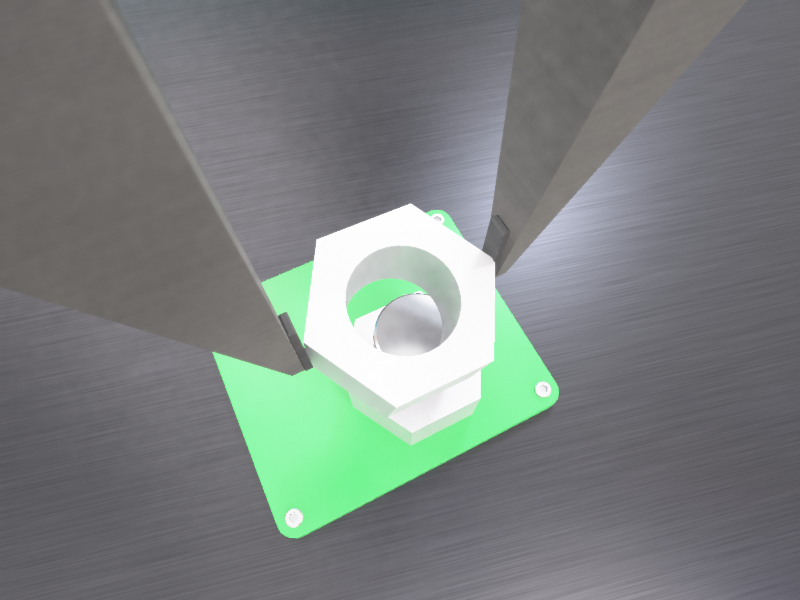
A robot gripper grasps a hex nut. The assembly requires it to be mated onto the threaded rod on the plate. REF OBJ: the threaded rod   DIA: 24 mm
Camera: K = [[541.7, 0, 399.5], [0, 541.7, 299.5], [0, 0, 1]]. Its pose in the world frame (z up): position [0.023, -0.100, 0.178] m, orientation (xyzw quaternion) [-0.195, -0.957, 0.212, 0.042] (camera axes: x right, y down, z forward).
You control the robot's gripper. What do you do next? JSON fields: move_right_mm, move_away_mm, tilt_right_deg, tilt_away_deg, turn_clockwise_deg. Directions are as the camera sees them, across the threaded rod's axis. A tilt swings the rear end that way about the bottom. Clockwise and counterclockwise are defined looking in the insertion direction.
{"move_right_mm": 6.3, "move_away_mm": 2.8, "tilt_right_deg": -7, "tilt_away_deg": 6, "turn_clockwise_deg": 0}
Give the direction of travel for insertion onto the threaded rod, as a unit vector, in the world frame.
[0.00, 0.00, -1.00]
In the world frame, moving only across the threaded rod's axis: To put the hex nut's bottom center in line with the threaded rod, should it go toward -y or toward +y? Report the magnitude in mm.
0.0 mm
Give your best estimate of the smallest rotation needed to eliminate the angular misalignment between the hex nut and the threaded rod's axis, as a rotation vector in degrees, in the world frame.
[9, 4, 0]
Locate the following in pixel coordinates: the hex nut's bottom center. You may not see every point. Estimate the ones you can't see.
(393, 325)
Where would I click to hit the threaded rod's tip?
(417, 331)
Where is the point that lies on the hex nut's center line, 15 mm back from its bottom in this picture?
(400, 306)
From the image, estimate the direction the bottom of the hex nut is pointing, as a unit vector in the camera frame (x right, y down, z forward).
[-0.12, 0.31, 0.94]
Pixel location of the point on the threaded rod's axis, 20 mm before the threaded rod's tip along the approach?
(420, 299)
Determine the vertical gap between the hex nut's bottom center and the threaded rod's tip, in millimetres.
10.8
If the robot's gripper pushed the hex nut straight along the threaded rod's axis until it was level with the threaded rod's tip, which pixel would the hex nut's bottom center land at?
(393, 341)
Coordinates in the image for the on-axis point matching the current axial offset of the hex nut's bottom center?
(419, 315)
